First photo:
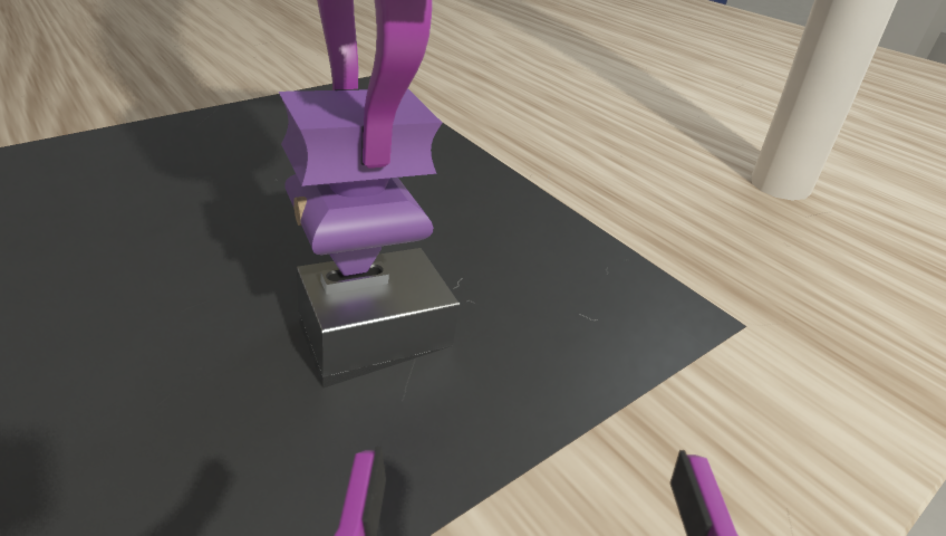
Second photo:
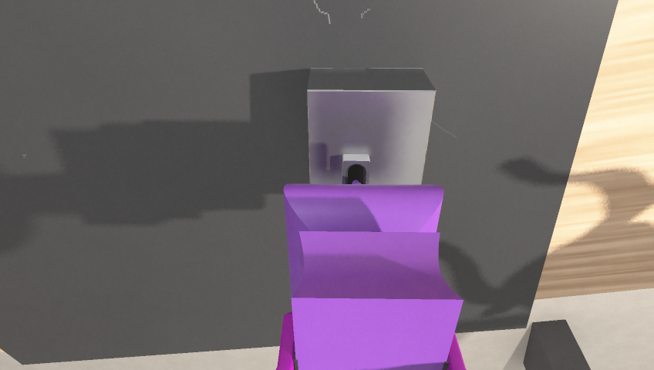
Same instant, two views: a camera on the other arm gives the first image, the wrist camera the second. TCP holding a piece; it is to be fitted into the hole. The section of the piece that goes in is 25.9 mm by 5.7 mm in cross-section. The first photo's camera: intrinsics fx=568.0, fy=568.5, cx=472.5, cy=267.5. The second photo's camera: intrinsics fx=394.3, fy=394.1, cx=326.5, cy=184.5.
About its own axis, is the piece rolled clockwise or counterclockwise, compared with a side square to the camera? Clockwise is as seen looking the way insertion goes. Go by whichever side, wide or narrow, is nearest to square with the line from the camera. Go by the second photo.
clockwise
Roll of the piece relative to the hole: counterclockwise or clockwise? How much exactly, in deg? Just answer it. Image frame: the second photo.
0.0°
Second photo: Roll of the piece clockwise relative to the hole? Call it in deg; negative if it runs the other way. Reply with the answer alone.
0.0
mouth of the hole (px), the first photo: [355, 272]
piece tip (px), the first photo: [355, 272]
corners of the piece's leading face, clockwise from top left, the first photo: [341, 272], [366, 268], [368, 271], [343, 275]
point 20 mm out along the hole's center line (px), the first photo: [356, 239]
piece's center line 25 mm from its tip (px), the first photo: [356, 230]
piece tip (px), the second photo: [355, 192]
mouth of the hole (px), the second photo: [355, 191]
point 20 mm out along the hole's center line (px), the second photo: [357, 219]
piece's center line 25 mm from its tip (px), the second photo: [357, 227]
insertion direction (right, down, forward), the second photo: [0.01, -0.55, 0.84]
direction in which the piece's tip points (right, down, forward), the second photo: [0.01, -0.55, 0.84]
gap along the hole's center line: 0 mm
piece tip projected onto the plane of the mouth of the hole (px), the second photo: [355, 191]
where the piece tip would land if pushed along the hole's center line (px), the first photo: [355, 272]
